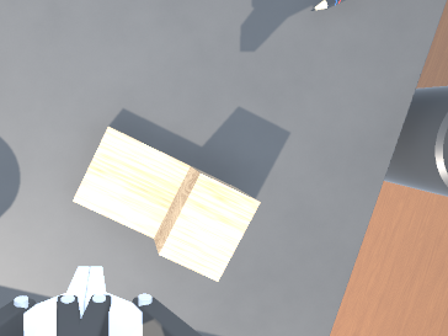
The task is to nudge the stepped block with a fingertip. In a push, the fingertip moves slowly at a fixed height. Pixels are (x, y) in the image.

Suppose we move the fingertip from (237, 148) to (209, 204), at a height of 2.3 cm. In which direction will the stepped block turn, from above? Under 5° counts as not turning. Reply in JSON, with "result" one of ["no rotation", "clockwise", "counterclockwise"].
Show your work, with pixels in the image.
In the image, it goes mostly down.
The center of mass is at (178, 207).
The push's line passes right of the center of mass.
Pushing down, right of the center of mass, turns it clockwise.
Answer: {"result": "clockwise"}
